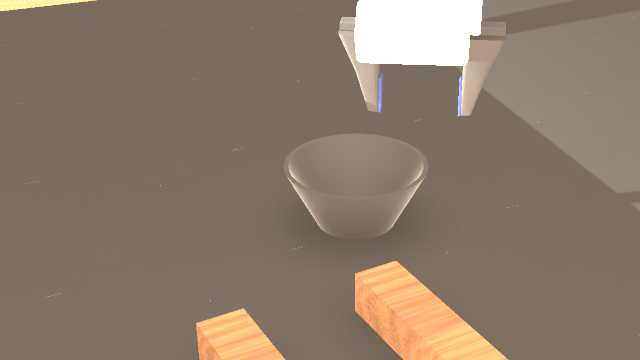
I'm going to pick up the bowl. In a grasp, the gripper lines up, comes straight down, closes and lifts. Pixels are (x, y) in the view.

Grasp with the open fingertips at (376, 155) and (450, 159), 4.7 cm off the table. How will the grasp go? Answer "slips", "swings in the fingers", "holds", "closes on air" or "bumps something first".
closes on air
